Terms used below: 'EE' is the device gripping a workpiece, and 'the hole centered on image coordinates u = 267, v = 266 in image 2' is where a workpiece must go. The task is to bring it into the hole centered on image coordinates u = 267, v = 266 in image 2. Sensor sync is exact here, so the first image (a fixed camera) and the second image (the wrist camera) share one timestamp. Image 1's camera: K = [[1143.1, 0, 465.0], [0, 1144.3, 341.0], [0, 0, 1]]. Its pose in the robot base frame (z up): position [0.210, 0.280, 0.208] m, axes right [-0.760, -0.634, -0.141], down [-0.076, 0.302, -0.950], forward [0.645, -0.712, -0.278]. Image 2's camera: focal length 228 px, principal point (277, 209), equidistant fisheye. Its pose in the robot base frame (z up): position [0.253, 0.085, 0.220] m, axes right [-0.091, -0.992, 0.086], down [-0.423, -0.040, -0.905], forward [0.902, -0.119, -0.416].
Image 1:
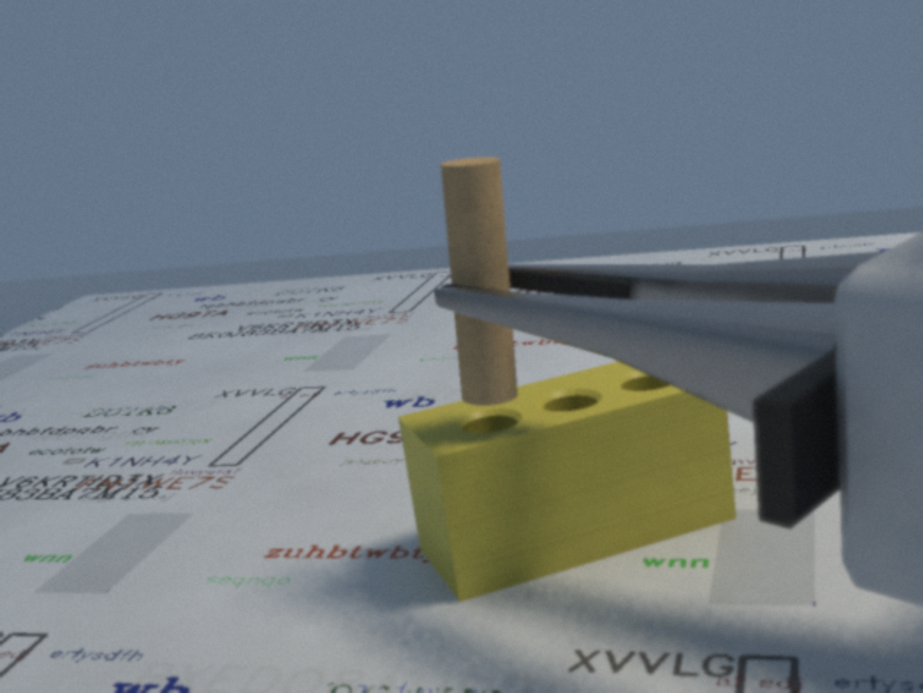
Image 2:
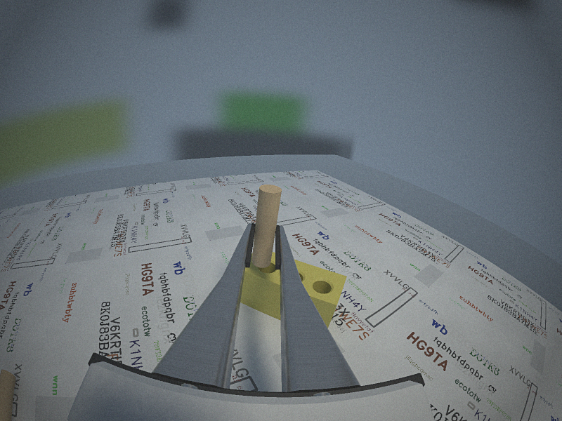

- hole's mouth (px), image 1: (489, 420)
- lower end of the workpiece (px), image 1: (489, 396)
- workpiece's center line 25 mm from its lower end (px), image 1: (481, 299)
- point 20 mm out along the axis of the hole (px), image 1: (478, 347)
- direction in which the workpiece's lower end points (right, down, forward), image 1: [0.08, 0.96, 0.27]
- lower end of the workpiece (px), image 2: (261, 261)
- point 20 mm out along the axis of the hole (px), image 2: (269, 245)
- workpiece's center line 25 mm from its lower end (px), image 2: (264, 234)
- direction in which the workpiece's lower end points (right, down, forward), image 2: [-0.13, 0.89, 0.44]
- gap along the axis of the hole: 9.6 mm
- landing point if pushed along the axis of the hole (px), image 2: (260, 271)
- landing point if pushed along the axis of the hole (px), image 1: (494, 431)

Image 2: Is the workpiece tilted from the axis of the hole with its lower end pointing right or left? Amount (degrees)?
3 degrees left

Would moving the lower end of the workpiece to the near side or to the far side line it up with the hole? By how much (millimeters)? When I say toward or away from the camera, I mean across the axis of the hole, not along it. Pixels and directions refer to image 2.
6.8 mm to the far side

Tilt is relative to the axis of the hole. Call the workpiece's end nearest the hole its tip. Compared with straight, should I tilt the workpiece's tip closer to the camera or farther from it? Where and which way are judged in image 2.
Closer to the camera.

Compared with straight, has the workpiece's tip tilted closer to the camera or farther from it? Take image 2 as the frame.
Farther from the camera.
